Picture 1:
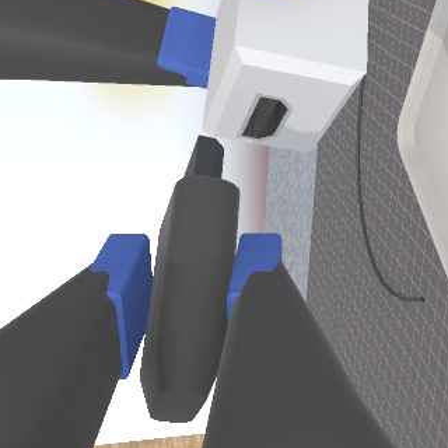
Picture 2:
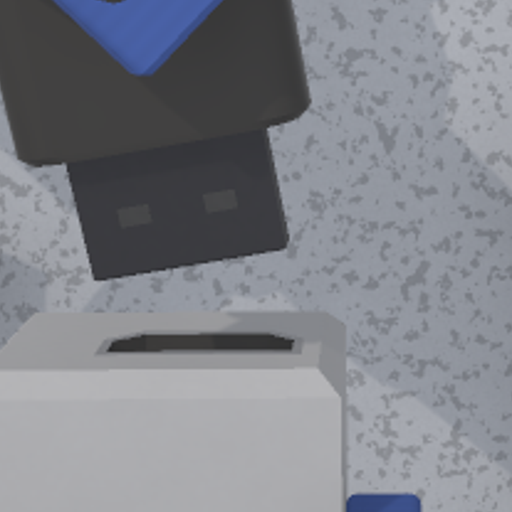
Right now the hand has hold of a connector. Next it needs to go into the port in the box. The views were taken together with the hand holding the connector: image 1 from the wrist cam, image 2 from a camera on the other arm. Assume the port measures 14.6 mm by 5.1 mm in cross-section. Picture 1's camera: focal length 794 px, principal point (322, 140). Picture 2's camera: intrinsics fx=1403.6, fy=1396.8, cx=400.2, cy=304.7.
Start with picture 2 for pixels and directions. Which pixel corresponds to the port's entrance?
(202, 342)

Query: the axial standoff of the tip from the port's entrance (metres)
0.009 m

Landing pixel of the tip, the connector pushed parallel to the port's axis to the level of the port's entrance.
(199, 377)

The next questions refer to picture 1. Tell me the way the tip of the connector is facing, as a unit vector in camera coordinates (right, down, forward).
[0.00, -0.81, 0.59]

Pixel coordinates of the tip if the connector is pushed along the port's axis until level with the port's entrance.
(209, 112)

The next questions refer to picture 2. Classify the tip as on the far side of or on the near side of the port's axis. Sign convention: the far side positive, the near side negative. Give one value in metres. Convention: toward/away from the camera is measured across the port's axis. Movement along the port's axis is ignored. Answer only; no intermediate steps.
-0.009

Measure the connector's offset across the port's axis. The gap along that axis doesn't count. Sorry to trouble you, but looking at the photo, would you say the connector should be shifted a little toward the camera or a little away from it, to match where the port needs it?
away

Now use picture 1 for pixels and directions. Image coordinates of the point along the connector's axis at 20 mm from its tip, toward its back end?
(191, 275)

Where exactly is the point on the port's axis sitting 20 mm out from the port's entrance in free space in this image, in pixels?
(255, 233)

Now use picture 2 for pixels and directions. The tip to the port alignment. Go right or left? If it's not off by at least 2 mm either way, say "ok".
ok

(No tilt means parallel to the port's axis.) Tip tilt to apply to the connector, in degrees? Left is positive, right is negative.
+10°

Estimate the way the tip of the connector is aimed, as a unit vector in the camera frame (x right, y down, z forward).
[0.17, 0.95, 0.26]

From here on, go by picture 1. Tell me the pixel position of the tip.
(203, 161)

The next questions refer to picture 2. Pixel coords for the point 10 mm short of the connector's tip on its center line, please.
(165, 124)

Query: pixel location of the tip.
(195, 259)

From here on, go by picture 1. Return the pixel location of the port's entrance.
(265, 119)
